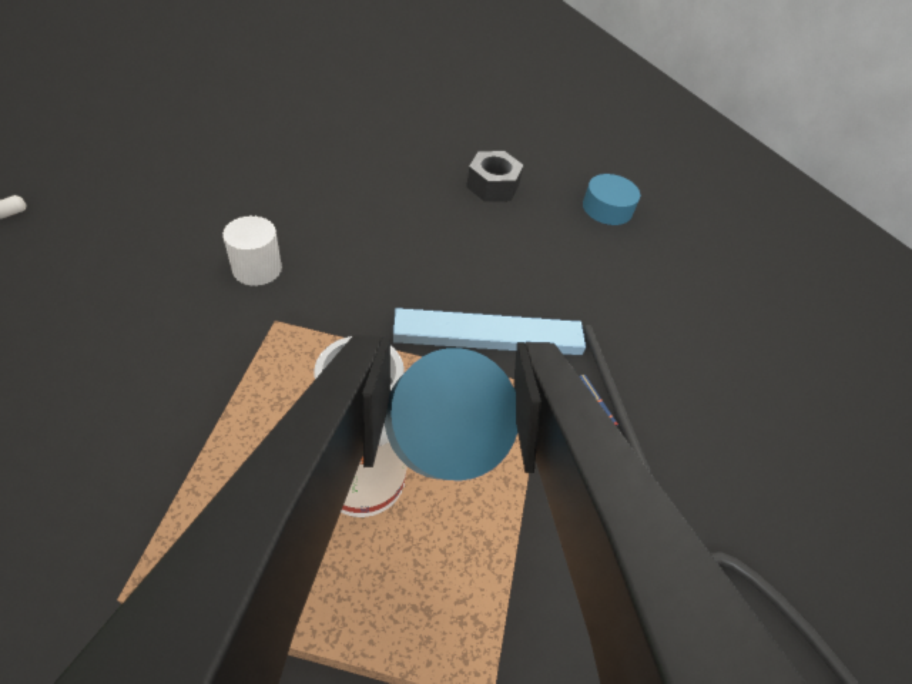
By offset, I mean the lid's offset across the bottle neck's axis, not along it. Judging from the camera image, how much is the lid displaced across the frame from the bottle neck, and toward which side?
26.2 mm toward the right
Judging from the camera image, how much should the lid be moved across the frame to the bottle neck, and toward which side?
26.2 mm toward the left
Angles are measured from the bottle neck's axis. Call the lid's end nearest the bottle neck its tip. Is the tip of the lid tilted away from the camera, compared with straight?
Yes
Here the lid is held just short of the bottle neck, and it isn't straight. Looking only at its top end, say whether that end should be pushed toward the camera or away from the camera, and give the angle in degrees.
Away from the camera, 26°
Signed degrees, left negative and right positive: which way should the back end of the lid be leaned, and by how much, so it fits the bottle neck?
-8°
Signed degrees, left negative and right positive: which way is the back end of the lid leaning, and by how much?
+8°
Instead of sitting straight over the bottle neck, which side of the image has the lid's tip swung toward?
Left
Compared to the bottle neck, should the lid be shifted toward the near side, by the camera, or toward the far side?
Toward the far side, 22.4 mm.
